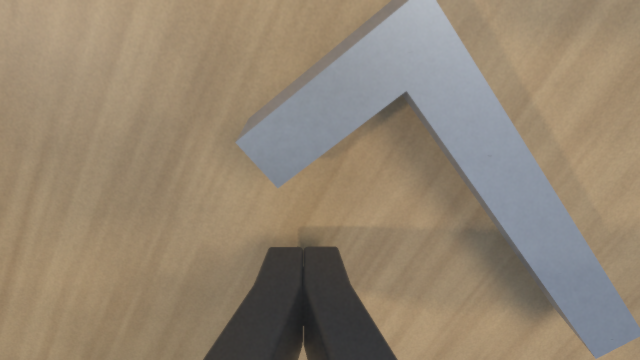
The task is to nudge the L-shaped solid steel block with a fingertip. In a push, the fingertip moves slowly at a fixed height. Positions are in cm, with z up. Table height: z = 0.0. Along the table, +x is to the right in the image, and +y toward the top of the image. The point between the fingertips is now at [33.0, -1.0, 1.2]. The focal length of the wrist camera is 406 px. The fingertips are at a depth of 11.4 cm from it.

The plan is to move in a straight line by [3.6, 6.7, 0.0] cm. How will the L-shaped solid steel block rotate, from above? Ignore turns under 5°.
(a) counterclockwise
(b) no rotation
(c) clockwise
c

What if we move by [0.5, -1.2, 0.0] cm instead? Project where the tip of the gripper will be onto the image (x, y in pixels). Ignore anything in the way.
[321, 312]
